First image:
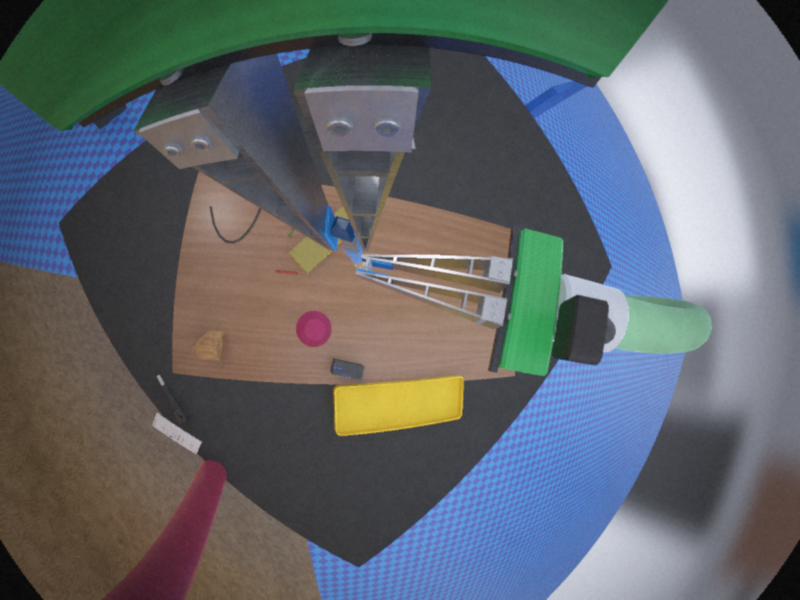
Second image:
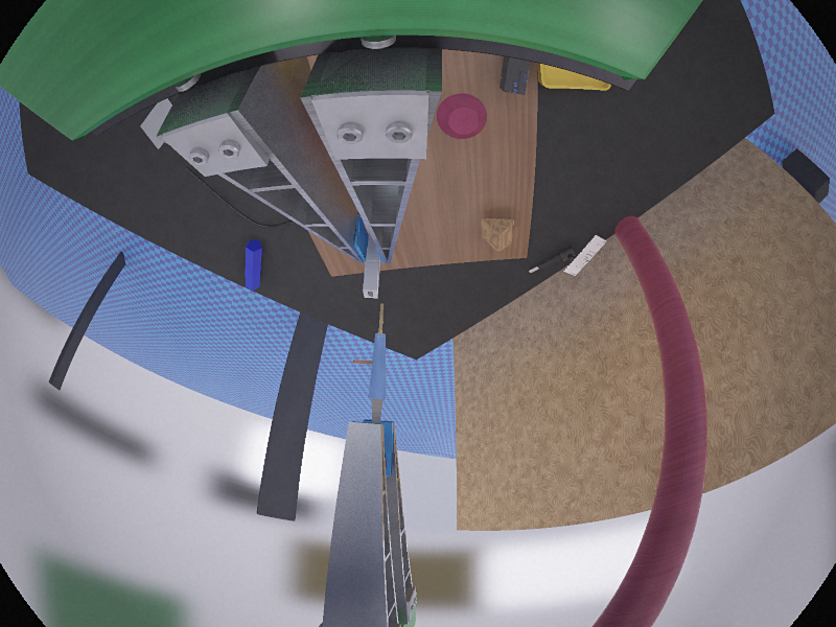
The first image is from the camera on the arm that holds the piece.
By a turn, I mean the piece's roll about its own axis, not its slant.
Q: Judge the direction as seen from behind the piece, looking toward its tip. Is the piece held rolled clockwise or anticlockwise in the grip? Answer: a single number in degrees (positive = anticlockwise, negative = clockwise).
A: -17
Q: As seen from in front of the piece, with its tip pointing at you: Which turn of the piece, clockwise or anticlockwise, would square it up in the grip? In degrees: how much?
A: Clockwise, 17 degrees
